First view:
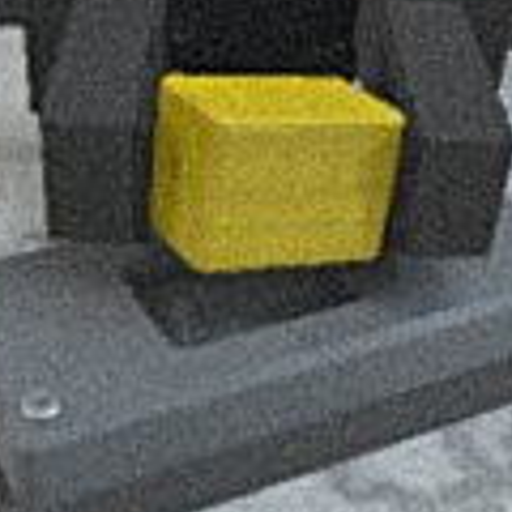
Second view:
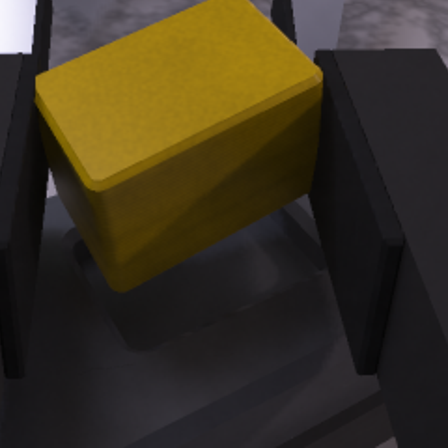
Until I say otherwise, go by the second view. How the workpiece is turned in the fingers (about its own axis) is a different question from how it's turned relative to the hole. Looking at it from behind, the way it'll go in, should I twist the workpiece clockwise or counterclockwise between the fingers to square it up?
clockwise
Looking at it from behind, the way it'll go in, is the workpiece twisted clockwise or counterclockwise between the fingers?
counterclockwise
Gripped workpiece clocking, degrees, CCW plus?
+27°
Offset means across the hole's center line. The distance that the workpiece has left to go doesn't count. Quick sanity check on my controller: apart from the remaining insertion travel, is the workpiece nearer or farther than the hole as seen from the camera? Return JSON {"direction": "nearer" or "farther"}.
{"direction": "farther"}
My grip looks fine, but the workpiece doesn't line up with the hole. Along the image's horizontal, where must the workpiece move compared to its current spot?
To the right of it.
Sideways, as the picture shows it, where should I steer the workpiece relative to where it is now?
Further right
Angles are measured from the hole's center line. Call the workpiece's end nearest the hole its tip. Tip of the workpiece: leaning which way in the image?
Right
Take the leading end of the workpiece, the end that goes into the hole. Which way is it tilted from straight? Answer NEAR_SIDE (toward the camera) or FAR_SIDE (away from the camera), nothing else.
FAR_SIDE
